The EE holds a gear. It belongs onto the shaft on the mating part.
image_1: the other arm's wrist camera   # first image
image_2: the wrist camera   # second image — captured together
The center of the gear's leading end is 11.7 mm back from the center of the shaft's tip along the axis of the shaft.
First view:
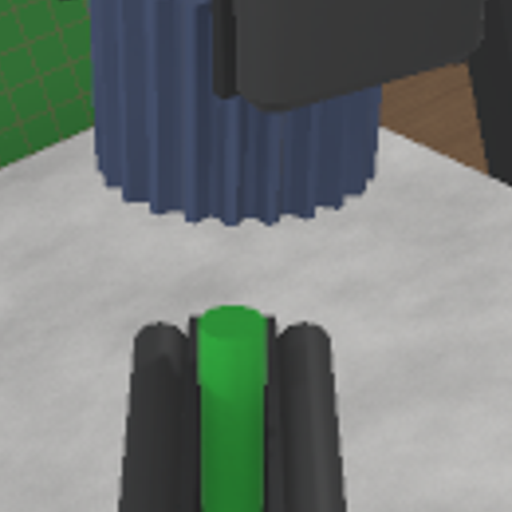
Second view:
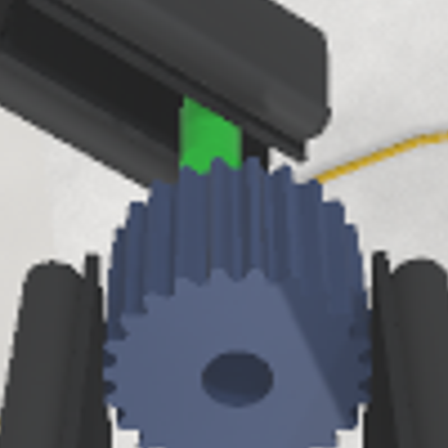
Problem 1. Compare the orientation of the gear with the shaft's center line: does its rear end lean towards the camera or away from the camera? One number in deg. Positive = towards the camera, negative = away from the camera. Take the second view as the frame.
-1

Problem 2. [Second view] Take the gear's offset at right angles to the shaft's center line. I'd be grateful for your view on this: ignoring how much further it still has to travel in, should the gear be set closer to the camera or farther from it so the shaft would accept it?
closer

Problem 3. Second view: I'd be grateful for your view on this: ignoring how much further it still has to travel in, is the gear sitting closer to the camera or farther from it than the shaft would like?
farther

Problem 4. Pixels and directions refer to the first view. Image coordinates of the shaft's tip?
[232, 322]

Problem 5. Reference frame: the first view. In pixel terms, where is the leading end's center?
[236, 162]

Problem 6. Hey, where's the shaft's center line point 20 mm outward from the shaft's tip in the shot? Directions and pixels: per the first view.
[232, 66]

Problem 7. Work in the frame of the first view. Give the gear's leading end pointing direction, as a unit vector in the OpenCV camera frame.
[-0.02, 0.82, 0.58]

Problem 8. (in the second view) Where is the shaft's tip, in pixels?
[209, 169]

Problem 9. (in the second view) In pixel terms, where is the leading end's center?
[235, 263]

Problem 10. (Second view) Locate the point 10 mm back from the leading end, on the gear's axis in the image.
[236, 341]

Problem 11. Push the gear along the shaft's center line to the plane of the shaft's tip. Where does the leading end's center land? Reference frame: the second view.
[235, 186]

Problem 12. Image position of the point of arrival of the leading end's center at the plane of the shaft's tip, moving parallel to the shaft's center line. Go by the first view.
[235, 303]

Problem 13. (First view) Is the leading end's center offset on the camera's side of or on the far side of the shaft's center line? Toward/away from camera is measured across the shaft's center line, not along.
Far side

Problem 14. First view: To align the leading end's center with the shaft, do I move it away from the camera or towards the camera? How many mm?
Towards, 3 mm
